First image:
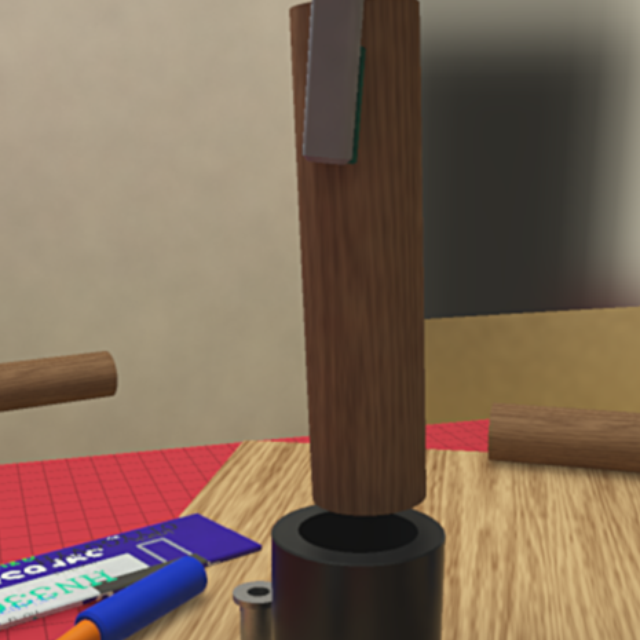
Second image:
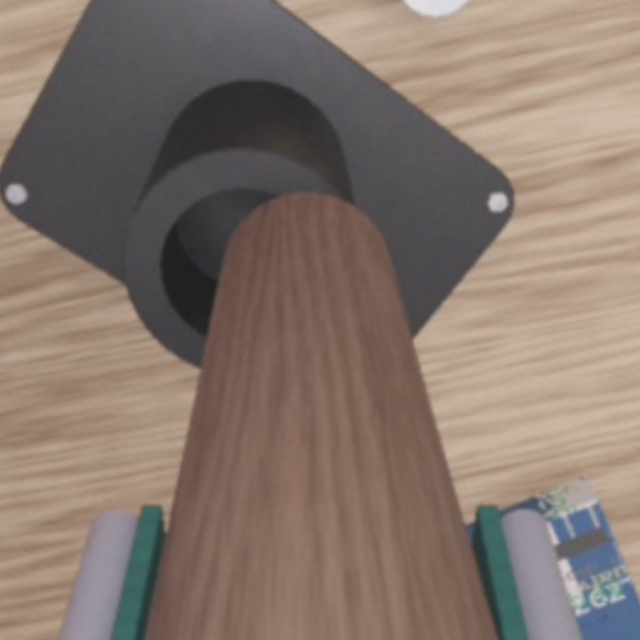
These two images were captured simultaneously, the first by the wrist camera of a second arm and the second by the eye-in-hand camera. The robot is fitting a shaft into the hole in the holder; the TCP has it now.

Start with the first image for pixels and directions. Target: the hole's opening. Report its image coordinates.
[358, 529]
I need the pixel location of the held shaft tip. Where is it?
[369, 495]
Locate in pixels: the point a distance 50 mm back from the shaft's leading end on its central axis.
[362, 279]
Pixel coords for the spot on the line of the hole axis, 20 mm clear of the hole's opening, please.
[359, 444]
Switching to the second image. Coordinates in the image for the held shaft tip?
[306, 276]
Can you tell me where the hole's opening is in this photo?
[244, 271]
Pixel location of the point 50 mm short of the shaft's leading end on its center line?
[311, 421]
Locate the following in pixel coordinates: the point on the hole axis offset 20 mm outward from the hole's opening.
[239, 321]
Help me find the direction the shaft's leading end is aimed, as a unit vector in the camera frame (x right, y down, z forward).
[-0.02, -0.46, 0.89]
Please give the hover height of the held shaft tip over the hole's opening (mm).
4.8 mm
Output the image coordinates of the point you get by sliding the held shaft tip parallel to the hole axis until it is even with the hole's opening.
[306, 265]
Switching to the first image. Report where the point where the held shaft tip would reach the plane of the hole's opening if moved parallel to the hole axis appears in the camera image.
[368, 514]
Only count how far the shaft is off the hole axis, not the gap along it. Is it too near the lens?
No
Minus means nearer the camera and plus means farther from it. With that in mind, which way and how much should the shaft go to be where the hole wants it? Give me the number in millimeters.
-9.7 mm
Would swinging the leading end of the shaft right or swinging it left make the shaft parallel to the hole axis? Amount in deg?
left, 3°
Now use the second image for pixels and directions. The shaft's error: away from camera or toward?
Toward the camera.
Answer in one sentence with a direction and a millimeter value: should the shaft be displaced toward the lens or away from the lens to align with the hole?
It should be displaced 1.2 mm away from the lens.
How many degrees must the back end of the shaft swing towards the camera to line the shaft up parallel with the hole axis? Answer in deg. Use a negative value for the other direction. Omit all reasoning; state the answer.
-3
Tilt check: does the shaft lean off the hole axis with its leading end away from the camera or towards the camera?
away
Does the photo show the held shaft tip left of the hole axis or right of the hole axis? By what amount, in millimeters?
right, 9.9 mm
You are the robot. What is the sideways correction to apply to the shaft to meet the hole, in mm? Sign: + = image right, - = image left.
-9.9 mm
